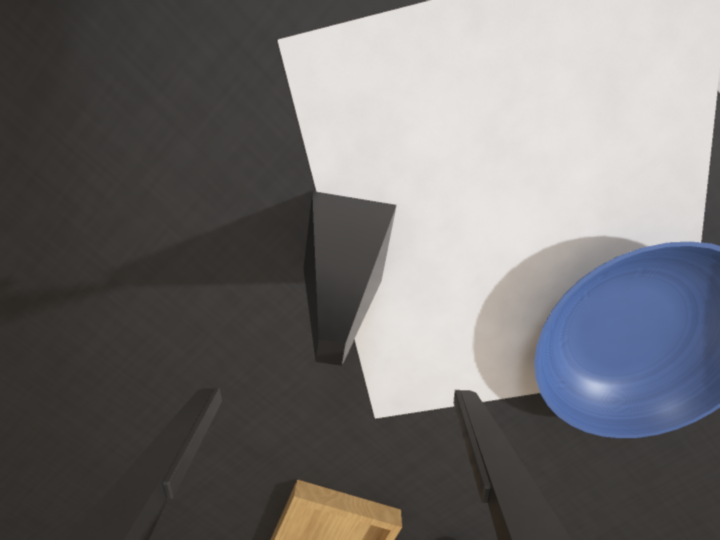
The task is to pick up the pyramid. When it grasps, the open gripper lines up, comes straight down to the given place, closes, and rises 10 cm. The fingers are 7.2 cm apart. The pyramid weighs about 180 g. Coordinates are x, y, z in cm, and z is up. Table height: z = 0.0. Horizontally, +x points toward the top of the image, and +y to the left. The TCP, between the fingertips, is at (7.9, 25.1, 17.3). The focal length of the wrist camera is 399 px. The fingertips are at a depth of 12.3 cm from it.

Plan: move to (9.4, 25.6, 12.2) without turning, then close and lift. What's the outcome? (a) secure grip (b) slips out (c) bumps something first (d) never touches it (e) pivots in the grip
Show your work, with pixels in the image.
Open fingertips: (247, 282) and (420, 283)
Their height above the table: 12.2 cm
Way in: clear.
Between the pads: nothing. They close 0.7 cm to the side of it.
Answer: d
